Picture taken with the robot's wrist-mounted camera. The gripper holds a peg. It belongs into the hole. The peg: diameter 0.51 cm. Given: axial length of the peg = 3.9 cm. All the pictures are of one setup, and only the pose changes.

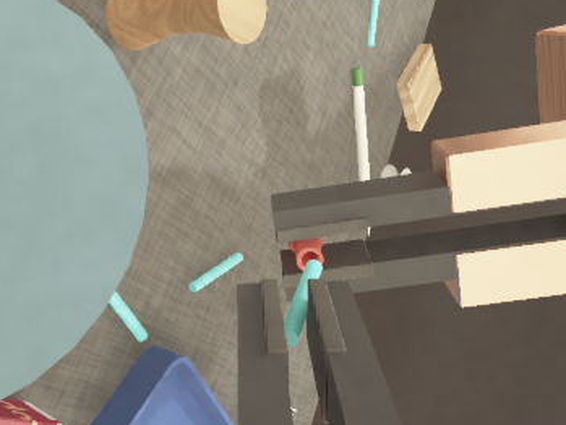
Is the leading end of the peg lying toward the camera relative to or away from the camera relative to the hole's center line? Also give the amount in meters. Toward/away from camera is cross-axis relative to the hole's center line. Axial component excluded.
toward, 0.0033 m

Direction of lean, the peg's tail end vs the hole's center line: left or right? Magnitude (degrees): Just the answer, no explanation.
left, 17 degrees
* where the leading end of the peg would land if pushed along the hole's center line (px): [309, 251]

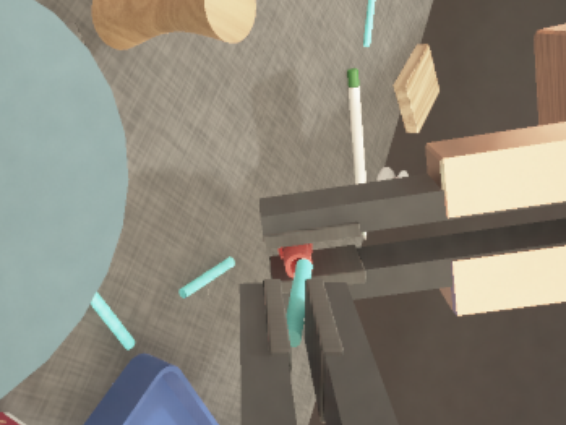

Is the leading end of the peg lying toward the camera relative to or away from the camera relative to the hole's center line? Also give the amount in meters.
toward, 0.0017 m

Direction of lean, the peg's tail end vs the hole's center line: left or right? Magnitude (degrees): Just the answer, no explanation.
left, 11 degrees
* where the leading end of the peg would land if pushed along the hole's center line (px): [303, 261]

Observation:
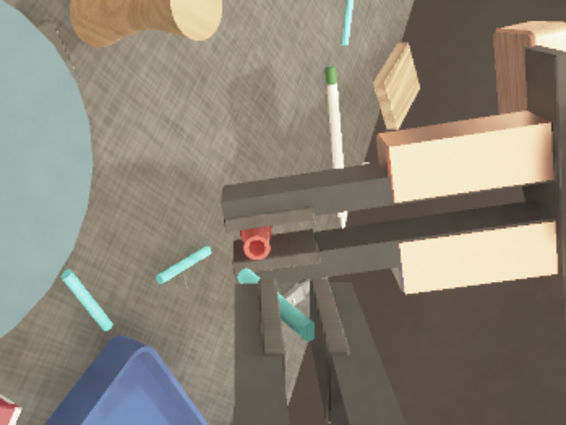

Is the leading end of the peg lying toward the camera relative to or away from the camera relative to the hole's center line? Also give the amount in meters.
toward, 0.0003 m

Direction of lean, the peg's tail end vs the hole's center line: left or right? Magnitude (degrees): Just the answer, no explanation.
right, 25 degrees
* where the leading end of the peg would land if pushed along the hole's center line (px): [244, 248]

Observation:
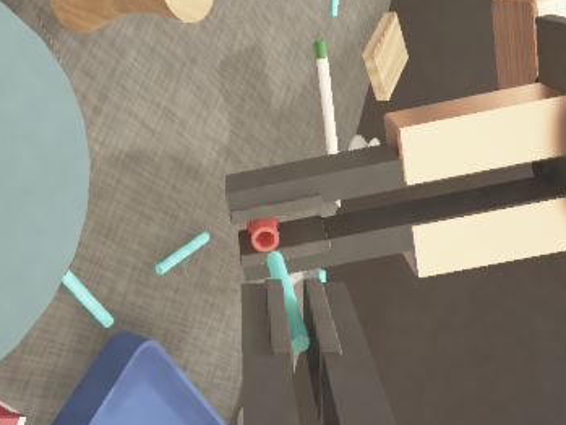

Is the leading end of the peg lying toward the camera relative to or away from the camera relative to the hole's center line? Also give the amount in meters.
away, 0.0015 m

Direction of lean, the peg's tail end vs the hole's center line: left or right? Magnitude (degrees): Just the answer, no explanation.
right, 3 degrees
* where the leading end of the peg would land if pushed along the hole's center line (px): [270, 242]

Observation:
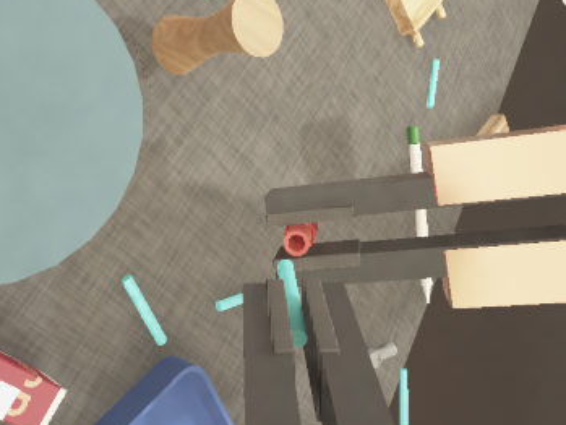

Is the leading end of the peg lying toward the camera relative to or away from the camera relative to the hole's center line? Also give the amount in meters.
away, 0.0023 m

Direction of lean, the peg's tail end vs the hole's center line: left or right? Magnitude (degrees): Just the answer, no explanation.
right, 14 degrees
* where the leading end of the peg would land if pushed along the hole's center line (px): [292, 248]

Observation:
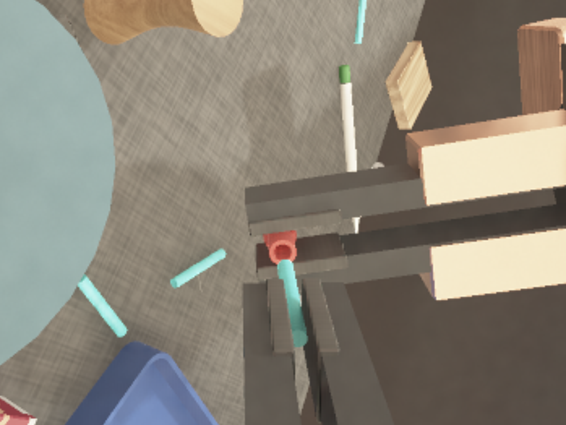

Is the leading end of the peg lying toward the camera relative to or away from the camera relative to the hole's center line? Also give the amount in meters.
0.0000 m

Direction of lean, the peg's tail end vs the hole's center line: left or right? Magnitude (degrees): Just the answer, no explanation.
0 degrees
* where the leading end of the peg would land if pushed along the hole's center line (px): [282, 252]
